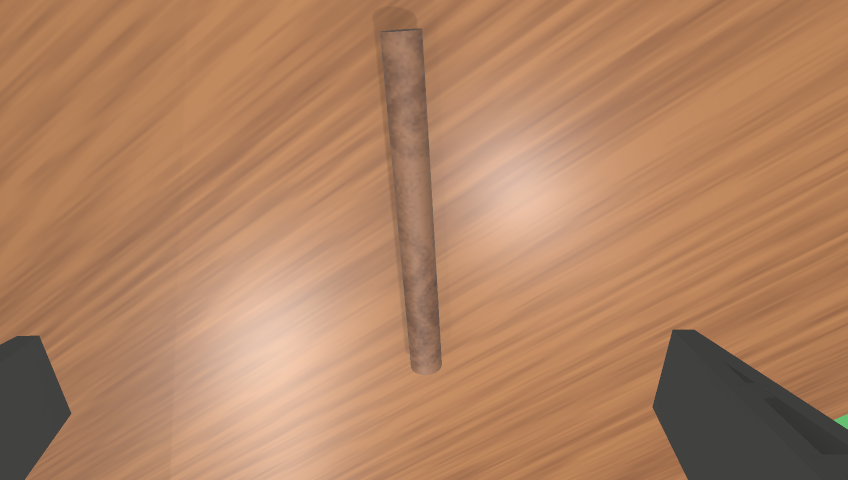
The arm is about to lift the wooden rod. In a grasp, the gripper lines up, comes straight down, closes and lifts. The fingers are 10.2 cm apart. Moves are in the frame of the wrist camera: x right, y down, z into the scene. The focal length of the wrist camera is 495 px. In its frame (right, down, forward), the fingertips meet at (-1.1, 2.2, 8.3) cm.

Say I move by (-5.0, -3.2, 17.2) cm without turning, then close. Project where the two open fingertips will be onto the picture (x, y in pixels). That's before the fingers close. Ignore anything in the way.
(207, 222) and (405, 221)

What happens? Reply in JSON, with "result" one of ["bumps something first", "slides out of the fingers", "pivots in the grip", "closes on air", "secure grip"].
{"result": "bumps something first"}
